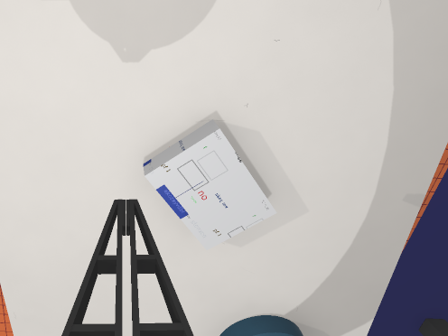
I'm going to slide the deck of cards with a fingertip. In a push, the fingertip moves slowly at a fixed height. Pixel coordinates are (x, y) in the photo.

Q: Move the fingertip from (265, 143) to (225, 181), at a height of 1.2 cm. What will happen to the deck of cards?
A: It slides along with almost no turn.
